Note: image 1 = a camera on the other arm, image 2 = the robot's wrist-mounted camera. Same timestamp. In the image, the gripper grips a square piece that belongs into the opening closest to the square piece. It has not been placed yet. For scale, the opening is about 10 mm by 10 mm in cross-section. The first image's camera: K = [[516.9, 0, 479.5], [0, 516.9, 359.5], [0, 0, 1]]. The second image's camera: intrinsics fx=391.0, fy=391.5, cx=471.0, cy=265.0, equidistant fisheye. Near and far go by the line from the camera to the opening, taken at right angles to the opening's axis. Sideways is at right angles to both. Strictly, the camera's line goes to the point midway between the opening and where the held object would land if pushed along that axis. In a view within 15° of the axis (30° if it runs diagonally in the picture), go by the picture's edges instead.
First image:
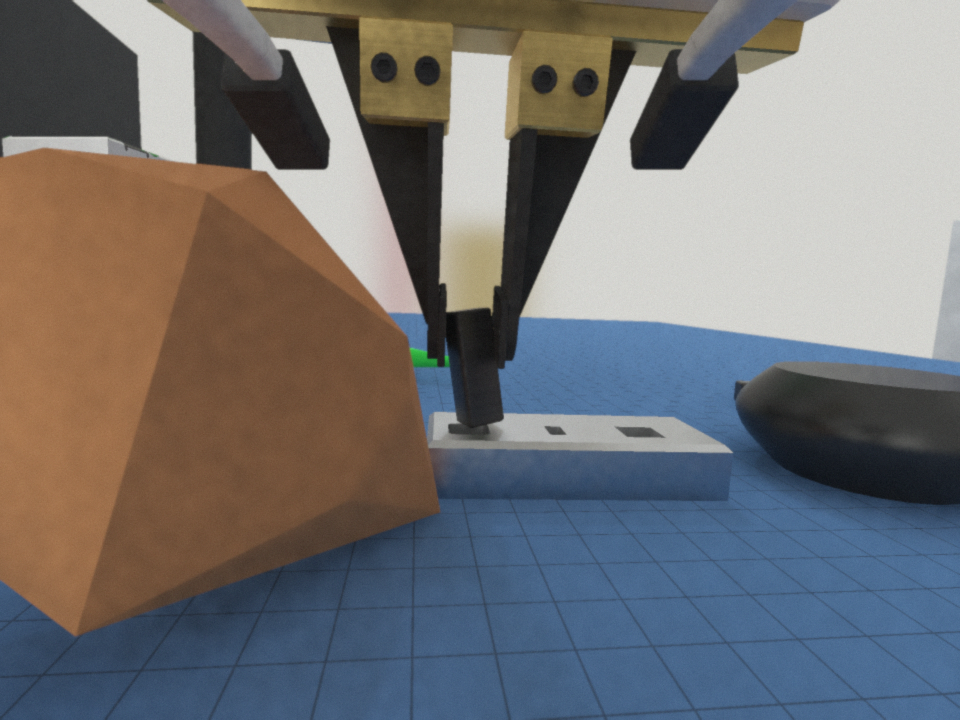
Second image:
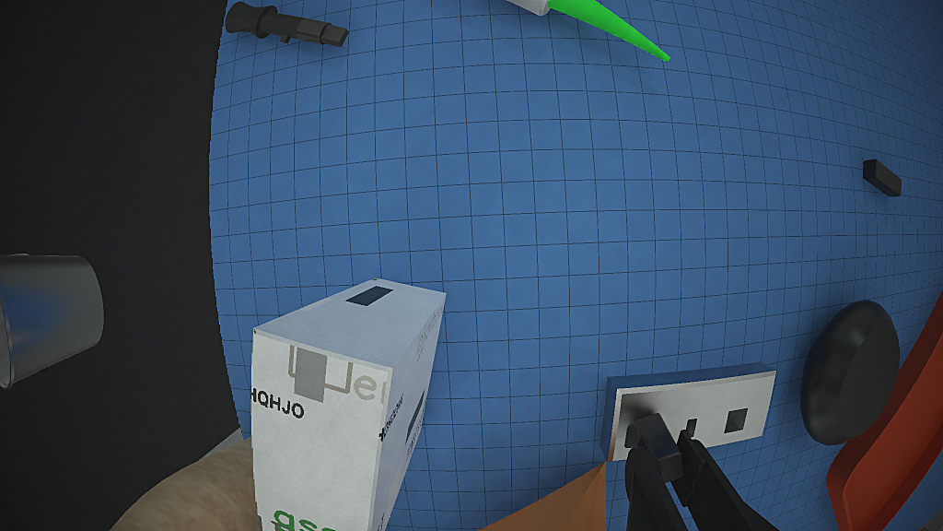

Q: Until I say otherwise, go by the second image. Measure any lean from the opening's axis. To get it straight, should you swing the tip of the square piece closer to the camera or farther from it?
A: closer

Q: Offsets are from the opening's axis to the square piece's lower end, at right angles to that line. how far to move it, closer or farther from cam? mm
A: farther, 0.8 mm

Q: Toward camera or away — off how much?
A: 0.8 mm toward the camera.

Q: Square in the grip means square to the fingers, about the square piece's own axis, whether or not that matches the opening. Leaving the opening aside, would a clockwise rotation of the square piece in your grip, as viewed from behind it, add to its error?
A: No

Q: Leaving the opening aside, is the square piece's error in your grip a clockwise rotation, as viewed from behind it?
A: No

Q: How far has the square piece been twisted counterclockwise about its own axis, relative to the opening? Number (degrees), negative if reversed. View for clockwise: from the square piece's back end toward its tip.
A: 19

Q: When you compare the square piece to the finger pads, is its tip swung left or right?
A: right

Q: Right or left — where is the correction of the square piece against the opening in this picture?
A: Left

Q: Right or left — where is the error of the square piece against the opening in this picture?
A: Right

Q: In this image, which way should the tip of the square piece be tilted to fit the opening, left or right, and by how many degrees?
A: Left, 7 degrees

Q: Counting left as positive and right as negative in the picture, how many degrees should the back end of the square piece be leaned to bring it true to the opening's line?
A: -7°

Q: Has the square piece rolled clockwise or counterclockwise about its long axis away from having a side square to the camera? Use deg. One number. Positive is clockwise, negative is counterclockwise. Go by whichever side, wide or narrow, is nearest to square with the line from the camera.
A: 10

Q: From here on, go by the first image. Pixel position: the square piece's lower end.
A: x=480, y=421

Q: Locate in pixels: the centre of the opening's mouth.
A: x=468, y=428

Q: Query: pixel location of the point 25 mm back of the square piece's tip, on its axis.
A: x=467, y=322

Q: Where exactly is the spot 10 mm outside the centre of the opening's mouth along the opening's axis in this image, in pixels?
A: x=470, y=388

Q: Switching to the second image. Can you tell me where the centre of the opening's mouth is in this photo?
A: x=638, y=435

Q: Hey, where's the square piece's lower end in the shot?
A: x=649, y=427

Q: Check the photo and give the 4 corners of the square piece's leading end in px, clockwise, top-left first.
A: x=635, y=420, x=658, y=413, x=662, y=433, x=639, y=441

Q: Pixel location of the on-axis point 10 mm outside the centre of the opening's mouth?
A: x=648, y=449

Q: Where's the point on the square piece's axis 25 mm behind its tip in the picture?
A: x=665, y=464

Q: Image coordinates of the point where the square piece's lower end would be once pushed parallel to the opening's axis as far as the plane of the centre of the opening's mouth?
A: x=648, y=426

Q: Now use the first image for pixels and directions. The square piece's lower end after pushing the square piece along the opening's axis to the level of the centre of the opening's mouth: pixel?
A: x=480, y=425
